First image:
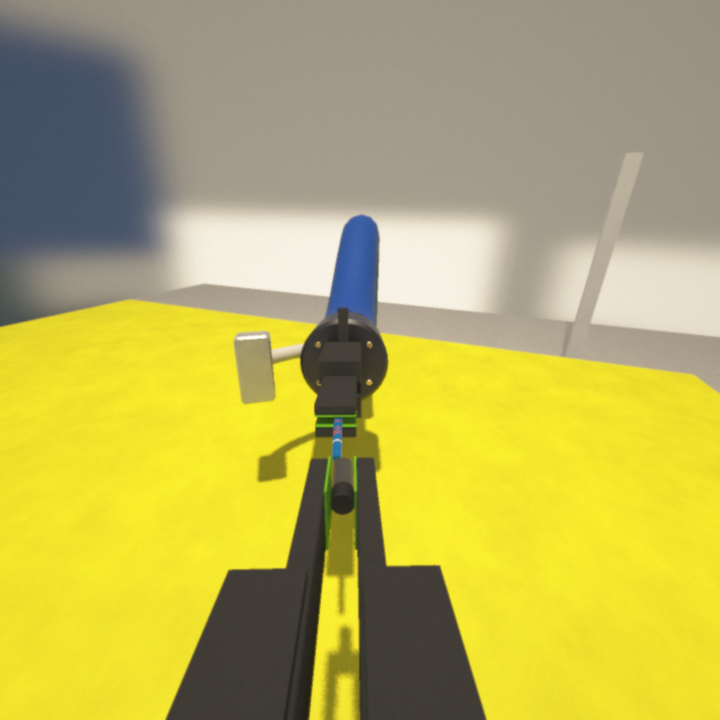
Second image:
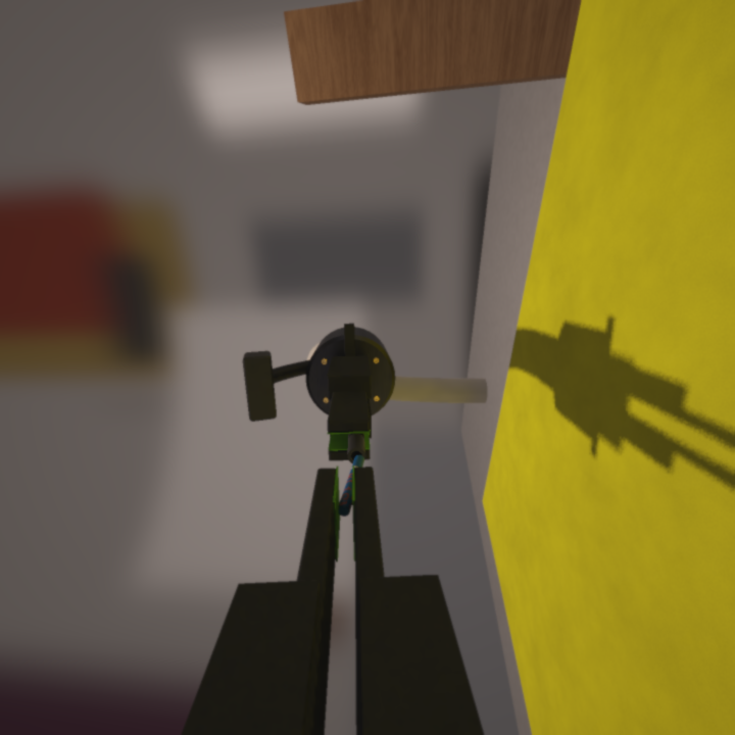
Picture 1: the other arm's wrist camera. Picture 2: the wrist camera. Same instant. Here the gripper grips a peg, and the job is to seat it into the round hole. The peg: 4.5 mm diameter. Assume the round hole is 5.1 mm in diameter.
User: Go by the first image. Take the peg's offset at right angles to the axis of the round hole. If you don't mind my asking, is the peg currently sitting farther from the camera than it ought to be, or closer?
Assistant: farther

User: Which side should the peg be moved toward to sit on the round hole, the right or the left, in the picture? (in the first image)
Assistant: right

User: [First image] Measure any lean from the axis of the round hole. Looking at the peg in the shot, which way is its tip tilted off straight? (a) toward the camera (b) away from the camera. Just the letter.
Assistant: b

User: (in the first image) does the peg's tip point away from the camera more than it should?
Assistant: yes

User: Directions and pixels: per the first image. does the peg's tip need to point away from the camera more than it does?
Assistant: no
